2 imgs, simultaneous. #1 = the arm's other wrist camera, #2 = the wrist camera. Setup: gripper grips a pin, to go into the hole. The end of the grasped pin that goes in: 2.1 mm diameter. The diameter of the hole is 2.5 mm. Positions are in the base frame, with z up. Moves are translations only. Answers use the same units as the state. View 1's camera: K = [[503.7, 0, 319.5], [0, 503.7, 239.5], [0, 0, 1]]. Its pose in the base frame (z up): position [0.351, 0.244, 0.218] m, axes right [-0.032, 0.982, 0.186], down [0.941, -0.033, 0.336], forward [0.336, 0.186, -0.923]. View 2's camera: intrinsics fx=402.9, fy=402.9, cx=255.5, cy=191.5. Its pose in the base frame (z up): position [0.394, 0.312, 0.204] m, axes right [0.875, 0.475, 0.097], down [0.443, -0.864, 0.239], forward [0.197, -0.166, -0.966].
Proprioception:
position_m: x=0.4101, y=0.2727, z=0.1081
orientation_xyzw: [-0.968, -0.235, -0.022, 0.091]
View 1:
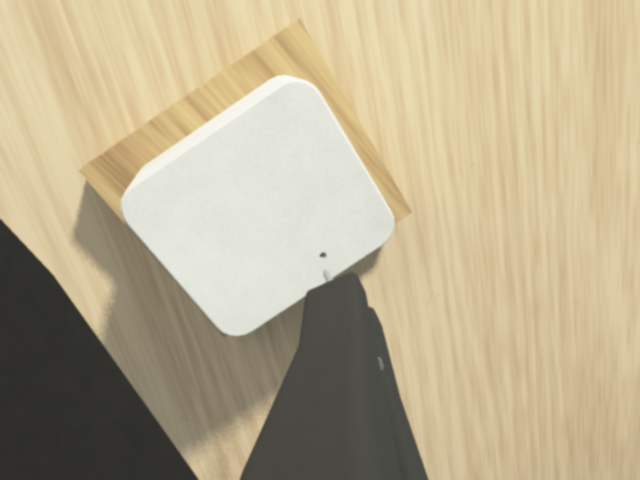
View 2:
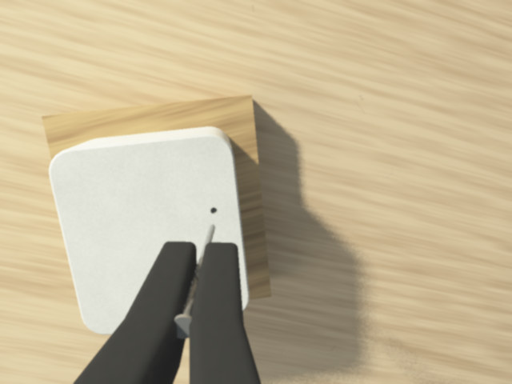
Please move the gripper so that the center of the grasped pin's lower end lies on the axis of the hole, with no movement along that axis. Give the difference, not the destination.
x=-0.0006, y=0.0016, z=0.0000
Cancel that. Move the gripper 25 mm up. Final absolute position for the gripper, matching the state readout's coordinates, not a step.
x=0.4101, y=0.2727, z=0.1331
